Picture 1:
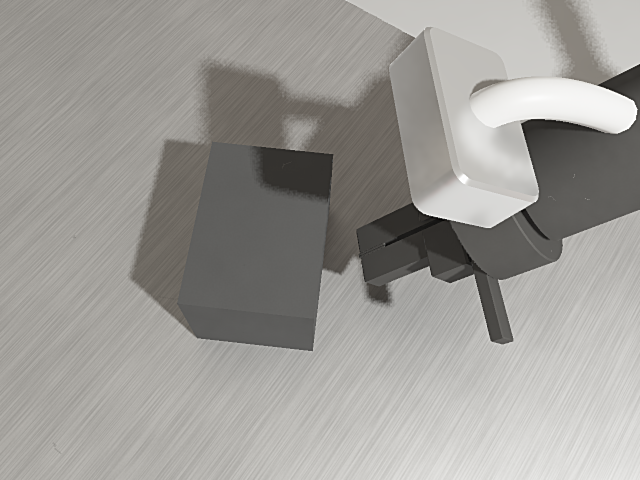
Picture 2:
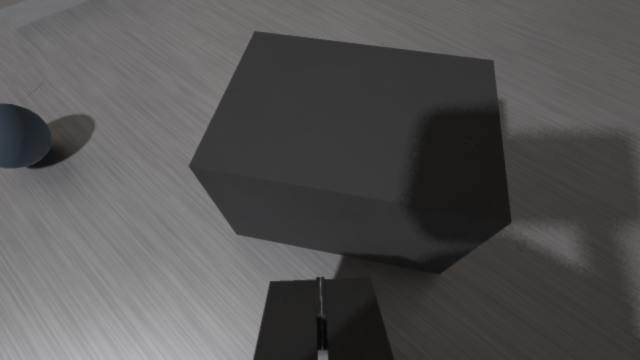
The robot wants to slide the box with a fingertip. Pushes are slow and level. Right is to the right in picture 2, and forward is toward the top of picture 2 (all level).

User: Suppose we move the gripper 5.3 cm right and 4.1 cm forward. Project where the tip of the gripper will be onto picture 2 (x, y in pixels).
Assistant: [465, 173]

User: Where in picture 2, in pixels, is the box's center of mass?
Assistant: [350, 157]

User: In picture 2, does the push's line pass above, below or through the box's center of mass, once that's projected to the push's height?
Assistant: Below it

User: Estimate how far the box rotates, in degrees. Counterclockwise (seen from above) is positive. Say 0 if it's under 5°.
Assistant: 33

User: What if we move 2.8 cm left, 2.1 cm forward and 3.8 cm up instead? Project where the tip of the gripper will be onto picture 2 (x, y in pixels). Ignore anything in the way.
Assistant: [197, 165]

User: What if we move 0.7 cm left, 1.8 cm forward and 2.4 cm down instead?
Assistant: [302, 256]
